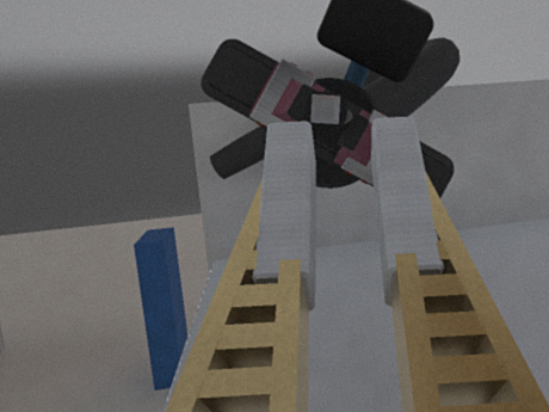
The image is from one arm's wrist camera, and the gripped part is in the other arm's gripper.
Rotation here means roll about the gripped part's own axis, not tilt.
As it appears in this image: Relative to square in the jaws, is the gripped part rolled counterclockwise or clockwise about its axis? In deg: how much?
counterclockwise, 25.2°
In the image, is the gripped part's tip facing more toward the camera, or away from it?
toward
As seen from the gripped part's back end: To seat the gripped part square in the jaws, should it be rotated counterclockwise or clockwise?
counterclockwise
